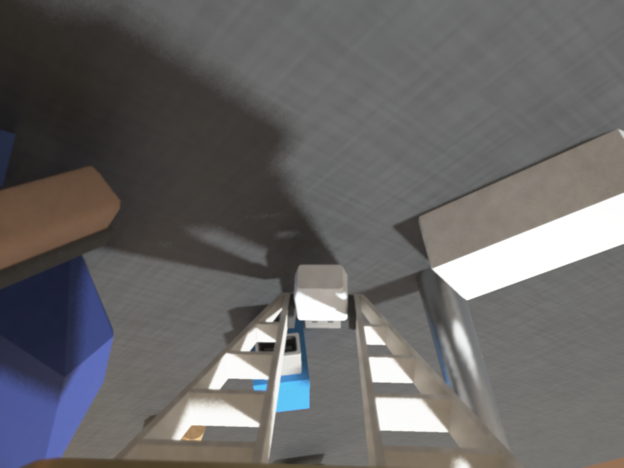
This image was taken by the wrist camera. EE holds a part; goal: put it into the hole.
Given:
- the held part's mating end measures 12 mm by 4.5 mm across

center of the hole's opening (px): (277,345)
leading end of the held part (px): (323,322)
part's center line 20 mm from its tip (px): (321,296)
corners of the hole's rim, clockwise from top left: (259,340), (294,336), (296,350), (259,354)
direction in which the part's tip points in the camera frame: [0.04, 0.54, 0.84]
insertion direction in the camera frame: [-0.01, 0.56, 0.83]
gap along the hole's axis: 7.4 mm
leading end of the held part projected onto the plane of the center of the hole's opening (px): (322,331)

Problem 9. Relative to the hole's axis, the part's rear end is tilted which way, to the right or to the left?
left

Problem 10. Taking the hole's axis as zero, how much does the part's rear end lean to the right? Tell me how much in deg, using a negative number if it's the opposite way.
-3

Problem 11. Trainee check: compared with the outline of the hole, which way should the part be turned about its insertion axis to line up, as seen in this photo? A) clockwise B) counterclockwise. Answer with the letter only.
B

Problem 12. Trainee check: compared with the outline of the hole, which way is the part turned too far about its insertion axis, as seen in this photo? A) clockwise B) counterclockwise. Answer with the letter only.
A

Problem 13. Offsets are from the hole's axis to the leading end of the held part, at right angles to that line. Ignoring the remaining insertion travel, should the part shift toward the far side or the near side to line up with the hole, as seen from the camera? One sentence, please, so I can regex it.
It should shift toward the near side.

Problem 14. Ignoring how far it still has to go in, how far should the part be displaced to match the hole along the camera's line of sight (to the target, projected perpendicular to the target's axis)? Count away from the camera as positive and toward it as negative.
-4.9 mm

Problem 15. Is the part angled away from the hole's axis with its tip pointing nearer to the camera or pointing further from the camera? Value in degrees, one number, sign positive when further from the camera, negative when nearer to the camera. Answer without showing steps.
1

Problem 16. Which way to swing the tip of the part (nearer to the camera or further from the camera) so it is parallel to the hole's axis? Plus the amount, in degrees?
1° nearer
